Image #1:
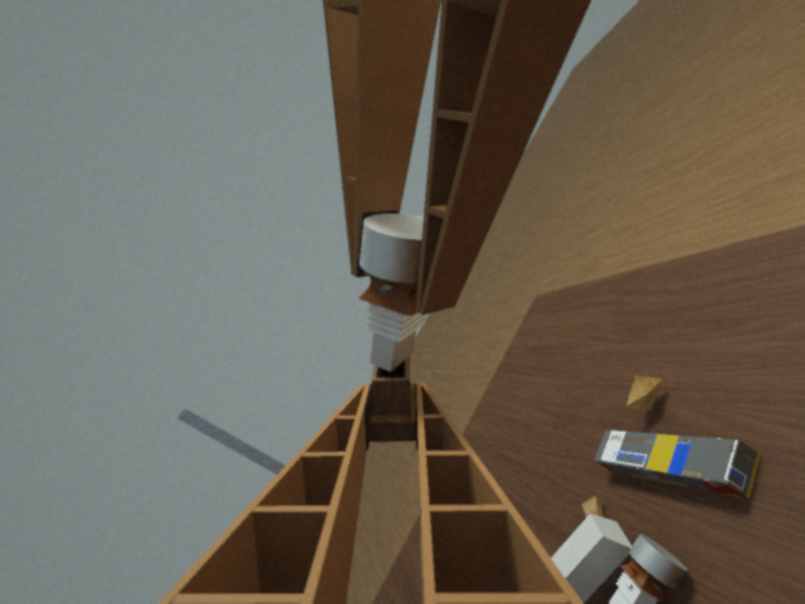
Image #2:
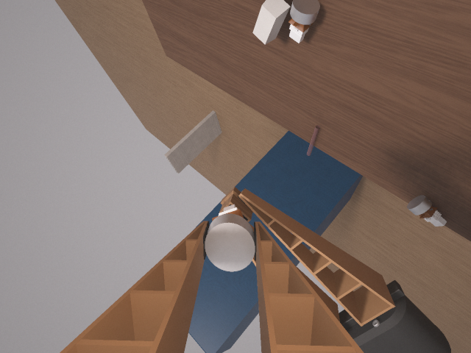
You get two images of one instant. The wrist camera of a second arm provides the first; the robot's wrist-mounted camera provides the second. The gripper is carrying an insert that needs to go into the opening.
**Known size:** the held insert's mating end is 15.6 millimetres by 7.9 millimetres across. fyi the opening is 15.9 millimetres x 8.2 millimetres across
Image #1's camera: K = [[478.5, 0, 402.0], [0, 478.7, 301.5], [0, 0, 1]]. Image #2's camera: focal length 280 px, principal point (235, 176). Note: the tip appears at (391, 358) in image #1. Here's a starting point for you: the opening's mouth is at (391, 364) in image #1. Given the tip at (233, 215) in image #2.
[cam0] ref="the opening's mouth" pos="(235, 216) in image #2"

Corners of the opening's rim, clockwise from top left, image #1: (380, 353), (404, 353), (403, 376), (378, 377)
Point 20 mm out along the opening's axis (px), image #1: (389, 310)
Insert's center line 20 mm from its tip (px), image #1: (399, 305)
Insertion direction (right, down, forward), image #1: [0.02, 0.92, 0.38]
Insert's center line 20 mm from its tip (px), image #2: (231, 227)
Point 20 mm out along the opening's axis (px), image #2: (230, 230)
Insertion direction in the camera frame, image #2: [0.14, -0.34, 0.93]
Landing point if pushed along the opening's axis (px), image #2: (233, 214)
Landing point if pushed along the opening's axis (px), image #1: (392, 362)
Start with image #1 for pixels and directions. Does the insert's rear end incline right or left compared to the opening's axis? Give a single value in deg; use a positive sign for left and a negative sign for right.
-8.6
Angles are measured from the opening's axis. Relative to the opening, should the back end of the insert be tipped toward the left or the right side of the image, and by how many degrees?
Toward the left side, 8.6 degrees
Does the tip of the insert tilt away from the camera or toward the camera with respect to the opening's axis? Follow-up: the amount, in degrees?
1.2 degrees away
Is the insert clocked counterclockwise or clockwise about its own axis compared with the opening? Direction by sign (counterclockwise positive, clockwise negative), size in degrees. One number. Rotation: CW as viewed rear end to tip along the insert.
-27.9
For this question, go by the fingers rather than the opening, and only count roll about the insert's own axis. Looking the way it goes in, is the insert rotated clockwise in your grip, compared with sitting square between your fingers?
No
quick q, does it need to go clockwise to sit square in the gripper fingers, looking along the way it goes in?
yes
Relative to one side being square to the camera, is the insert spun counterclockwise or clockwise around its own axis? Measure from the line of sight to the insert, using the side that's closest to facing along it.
Clockwise
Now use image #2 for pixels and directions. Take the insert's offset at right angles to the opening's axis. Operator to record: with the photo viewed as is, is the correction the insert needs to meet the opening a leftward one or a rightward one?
Rightward
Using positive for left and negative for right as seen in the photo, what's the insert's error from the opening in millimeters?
+1.5 mm
